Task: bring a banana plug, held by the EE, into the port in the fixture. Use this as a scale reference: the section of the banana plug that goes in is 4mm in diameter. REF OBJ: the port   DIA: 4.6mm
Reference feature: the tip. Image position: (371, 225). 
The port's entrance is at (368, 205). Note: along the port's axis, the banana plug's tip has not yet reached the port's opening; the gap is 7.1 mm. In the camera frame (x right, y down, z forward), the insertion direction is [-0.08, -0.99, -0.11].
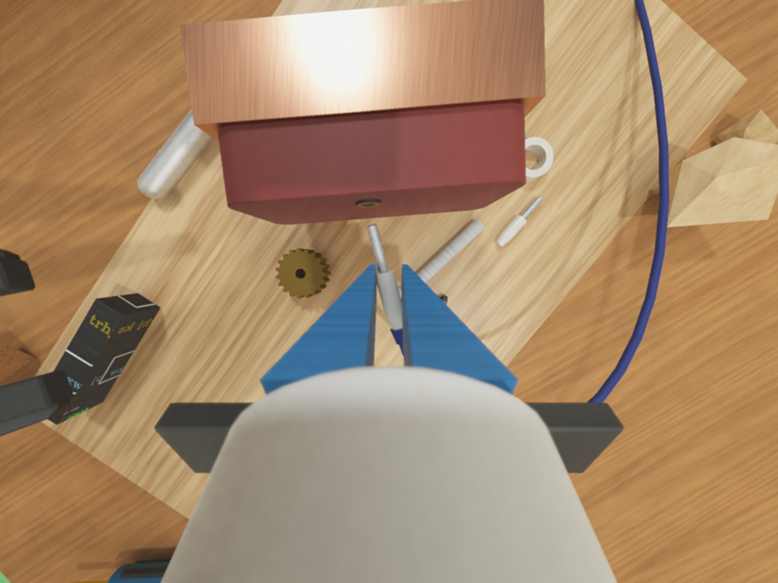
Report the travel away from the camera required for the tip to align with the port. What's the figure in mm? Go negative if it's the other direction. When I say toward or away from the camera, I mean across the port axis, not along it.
-0.4

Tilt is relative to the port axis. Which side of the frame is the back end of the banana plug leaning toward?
Right

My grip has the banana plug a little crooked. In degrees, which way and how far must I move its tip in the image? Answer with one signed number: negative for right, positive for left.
-10°
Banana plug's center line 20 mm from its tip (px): (385, 277)
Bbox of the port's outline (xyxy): [362, 203, 374, 206]
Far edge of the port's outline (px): (368, 206)
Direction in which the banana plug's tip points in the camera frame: [-0.25, -0.96, -0.12]
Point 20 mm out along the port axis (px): (373, 260)
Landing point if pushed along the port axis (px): (370, 205)
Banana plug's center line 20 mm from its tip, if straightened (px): (376, 279)
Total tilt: 10°
